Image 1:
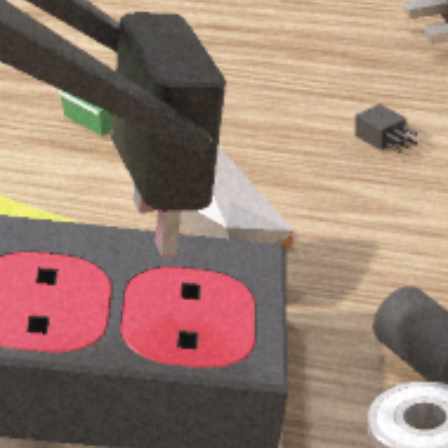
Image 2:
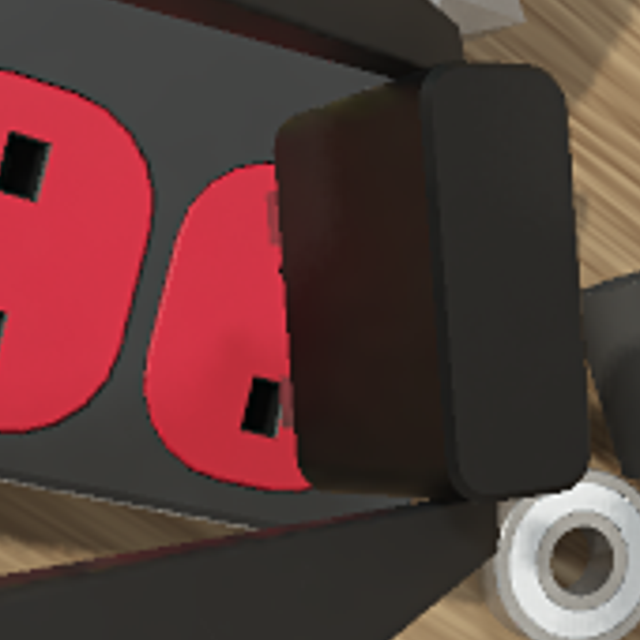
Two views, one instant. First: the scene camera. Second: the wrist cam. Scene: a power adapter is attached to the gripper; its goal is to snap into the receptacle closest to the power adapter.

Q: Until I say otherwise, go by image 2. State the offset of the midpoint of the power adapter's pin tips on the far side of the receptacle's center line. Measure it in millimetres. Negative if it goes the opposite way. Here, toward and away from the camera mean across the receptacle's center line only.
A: -11.2
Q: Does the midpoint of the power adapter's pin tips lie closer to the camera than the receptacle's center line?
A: Yes
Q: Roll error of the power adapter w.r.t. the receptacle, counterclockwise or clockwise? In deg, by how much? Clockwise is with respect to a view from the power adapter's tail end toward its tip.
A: Counterclockwise, 17°
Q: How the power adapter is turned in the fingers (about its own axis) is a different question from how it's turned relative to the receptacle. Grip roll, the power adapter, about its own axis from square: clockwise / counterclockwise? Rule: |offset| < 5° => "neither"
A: neither
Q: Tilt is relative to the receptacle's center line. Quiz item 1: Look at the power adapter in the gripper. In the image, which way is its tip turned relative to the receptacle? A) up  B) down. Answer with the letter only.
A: B
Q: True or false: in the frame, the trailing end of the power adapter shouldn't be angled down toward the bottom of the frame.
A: False
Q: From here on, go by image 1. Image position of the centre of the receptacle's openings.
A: (189, 315)
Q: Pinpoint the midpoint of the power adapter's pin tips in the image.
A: (154, 228)
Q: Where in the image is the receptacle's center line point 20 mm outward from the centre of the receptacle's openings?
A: (196, 252)
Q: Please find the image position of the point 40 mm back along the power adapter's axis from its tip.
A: (168, 82)
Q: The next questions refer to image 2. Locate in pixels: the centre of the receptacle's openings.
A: (283, 329)
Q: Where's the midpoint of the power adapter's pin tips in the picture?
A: (288, 310)
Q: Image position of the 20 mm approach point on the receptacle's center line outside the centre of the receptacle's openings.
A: (350, 333)
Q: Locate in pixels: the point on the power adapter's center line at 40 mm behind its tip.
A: (462, 287)
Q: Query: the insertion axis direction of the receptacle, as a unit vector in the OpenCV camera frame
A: [-0.58, -0.05, 0.82]
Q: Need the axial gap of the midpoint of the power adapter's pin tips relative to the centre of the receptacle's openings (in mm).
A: 25.8 mm
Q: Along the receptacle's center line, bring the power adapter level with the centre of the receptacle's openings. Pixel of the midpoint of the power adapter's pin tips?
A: (206, 307)
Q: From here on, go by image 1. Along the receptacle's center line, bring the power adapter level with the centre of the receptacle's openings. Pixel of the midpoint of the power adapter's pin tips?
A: (146, 310)
